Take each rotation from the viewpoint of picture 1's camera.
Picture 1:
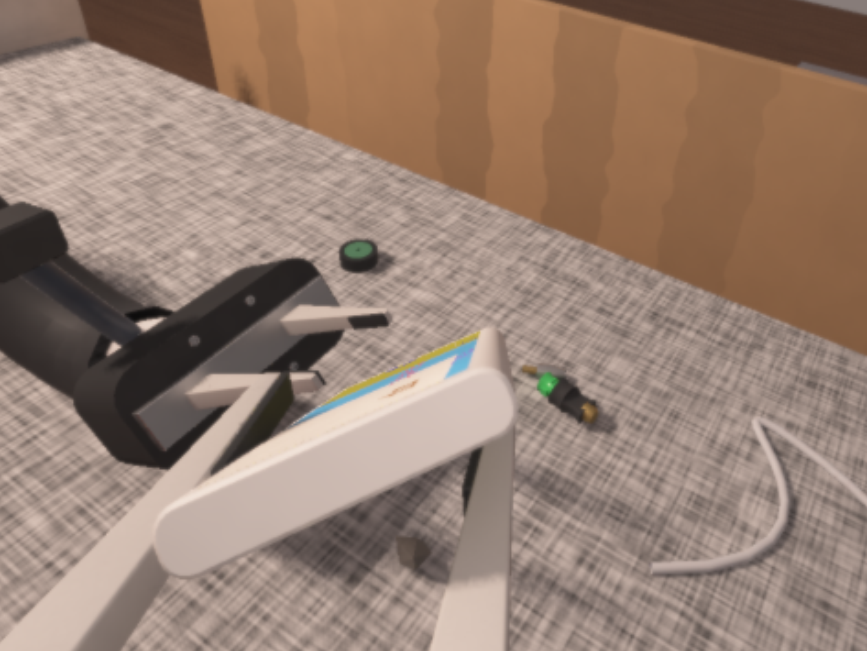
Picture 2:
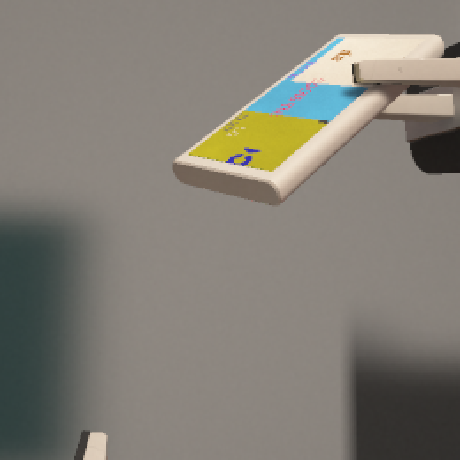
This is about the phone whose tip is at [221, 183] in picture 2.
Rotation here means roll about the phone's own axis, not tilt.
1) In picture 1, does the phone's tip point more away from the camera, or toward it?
Away
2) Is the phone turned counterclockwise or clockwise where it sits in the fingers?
Counterclockwise
